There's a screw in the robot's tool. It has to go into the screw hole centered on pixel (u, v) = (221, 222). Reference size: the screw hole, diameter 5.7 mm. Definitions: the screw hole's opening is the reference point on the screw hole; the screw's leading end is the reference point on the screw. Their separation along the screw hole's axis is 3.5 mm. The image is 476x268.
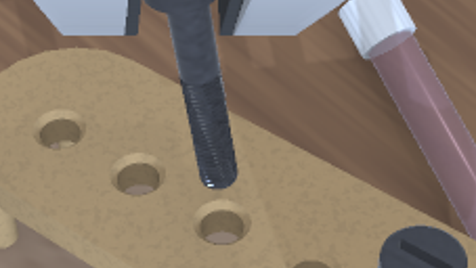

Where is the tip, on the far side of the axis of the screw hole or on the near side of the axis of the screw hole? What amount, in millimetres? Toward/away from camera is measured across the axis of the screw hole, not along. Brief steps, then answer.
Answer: Tip at (219, 175), screw hole at (221, 222)
Gap along the axis ≈ 3.5 mm
Pushed straight in, it lands at (219, 193)
Its miss has a component of 29.0 px to the far side
Scale that way ≈ 5.98 px/mm
Offset = 29.0 / 5.98 = 4.8 mm
=> 4.8 mm to the far side
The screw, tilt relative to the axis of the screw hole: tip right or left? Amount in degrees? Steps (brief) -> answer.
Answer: Tip at (219, 175)
20 mm back along its center line: (198, 66)
If it were straight, that would be at (217, 62)
The difference has a component of 19.1 px left
At about 8.67 px/mm, that's 19.1 / 8.67 = 2.2 mm
Its rear end leans asin(2.2 / 20) = 6° that way, so its tip points right
=> 6° right
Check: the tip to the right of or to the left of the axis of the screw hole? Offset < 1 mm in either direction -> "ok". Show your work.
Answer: Tip at (219, 175), screw hole at (221, 222)
Gap along the axis ≈ 3.5 mm
Pushed straight in, it lands at (219, 193)
Its miss has a component of 2.4 px left
Scale that way ≈ 7.78 px/mm
Offset = 2.4 / 7.78 = 0.3 mm
=> ok
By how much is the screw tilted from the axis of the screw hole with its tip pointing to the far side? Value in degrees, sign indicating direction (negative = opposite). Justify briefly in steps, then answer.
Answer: If it were straight, the screw would be seen about 41° from end-on
It's seen about 40° from end-on
Its rear end leans 41 - 40 = 1° to the near side, so its tip points to the far side
=> 1
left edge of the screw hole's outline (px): (199, 222)
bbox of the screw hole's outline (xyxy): [199, 205, 244, 239]
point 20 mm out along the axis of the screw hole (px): (221, 114)
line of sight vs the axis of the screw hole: 39°
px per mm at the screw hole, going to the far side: 6.1
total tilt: 6°
